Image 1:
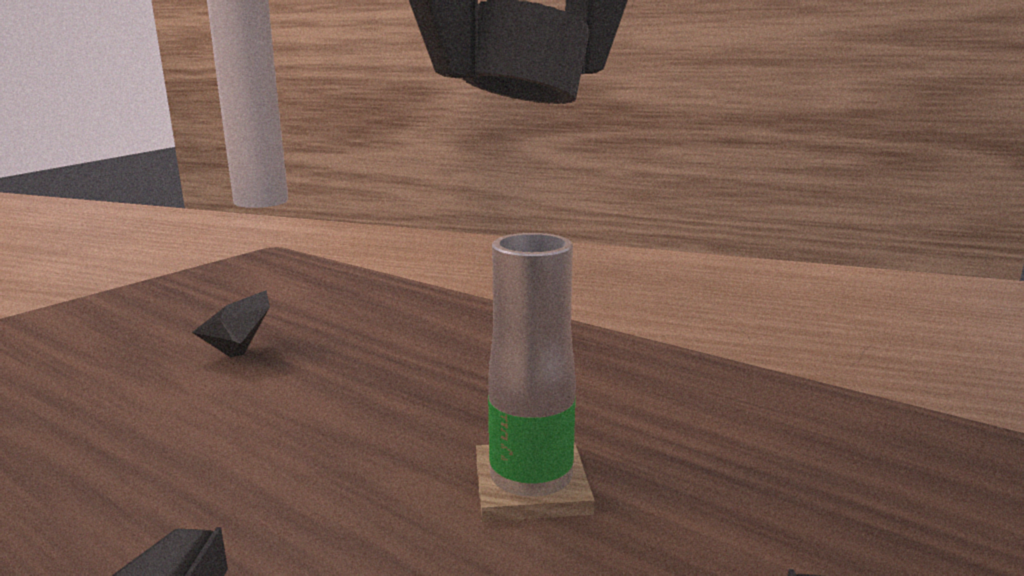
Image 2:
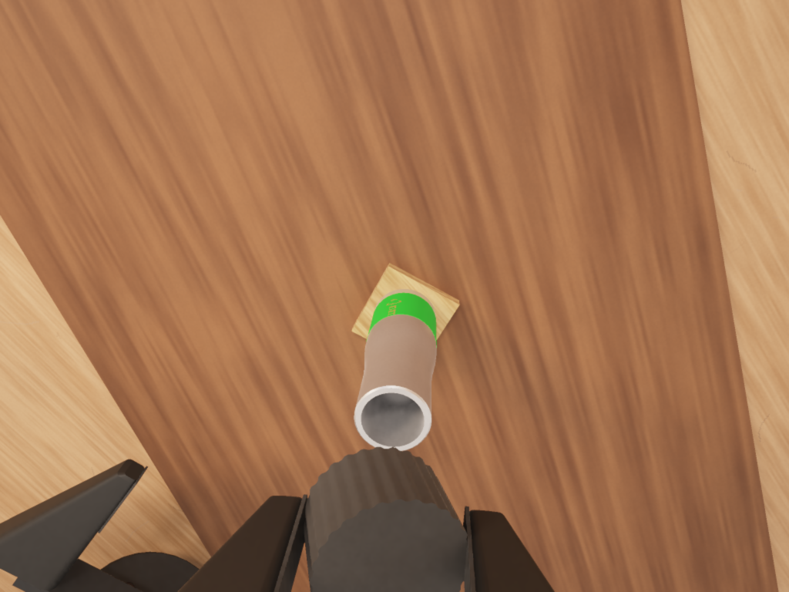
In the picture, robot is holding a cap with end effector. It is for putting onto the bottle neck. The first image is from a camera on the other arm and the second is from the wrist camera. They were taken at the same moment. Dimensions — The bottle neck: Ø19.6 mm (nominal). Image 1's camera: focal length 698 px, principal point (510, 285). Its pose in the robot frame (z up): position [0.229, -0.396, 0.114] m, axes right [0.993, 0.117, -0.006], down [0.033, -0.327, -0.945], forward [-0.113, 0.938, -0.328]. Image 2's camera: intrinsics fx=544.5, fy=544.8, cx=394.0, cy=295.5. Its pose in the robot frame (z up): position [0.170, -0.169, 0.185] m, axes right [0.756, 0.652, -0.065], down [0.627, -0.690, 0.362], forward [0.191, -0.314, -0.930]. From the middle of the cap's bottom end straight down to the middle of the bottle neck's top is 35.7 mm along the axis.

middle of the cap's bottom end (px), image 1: (518, 89)
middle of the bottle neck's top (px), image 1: (532, 242)
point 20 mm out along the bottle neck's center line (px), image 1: (532, 159)
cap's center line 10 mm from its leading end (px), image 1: (527, 45)
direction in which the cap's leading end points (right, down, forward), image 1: [-0.19, 0.98, 0.09]
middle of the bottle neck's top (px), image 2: (392, 420)
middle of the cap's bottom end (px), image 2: (374, 510)
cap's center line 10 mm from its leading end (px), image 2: (385, 547)
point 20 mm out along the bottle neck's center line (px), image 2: (386, 473)
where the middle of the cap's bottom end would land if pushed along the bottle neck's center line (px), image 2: (388, 405)
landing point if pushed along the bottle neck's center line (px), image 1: (518, 239)
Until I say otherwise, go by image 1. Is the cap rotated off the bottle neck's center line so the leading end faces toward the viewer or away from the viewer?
toward
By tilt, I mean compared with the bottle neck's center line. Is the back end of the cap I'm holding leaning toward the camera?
No.
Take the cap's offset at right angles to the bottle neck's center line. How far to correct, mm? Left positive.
-3 mm
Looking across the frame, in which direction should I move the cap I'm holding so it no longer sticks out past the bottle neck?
To the right.
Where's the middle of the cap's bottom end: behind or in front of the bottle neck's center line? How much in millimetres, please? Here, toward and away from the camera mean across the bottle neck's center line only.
3 mm behind
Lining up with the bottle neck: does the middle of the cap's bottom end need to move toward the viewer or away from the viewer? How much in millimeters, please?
3 mm toward
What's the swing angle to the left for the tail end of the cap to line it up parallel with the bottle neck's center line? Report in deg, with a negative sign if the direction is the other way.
11
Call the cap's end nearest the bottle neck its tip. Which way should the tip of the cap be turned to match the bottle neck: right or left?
Right
